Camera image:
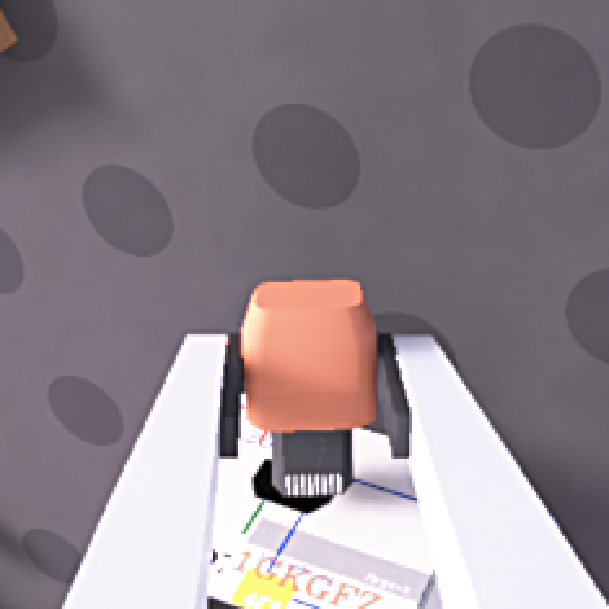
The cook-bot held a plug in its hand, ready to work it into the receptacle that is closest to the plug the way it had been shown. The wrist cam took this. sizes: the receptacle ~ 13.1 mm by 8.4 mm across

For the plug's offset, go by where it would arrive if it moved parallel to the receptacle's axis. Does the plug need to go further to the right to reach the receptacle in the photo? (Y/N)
N

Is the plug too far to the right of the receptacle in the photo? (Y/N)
Y

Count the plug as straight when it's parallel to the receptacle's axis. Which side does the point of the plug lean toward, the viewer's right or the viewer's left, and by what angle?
The viewer's right, 2°

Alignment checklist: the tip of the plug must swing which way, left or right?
left

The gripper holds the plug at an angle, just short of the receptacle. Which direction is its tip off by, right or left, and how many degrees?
Right, 2 degrees

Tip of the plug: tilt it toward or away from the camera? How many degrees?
Away, 9°

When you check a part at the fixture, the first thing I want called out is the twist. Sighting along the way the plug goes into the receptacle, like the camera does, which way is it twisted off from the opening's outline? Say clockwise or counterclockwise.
counterclockwise

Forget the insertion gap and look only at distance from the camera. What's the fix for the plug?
Move it away from the camera.
